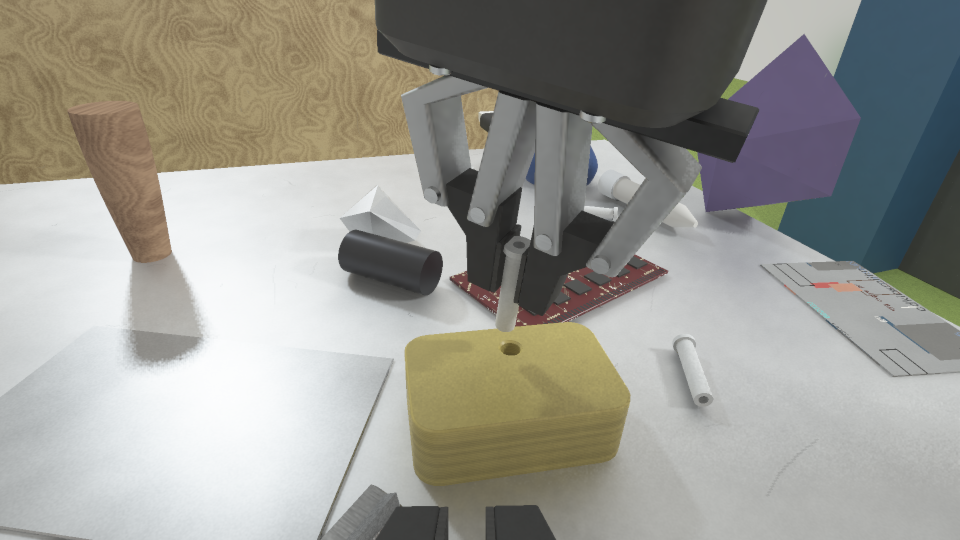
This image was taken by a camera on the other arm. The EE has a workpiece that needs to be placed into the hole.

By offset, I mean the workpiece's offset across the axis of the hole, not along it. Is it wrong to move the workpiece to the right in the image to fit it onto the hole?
No
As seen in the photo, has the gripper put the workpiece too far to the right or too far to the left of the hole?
It has put it too far to the left.
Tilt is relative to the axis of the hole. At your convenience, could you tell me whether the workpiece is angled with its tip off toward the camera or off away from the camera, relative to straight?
Away
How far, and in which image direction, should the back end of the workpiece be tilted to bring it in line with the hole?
4.3° to the left
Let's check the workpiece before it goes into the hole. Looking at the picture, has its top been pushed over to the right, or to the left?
Right
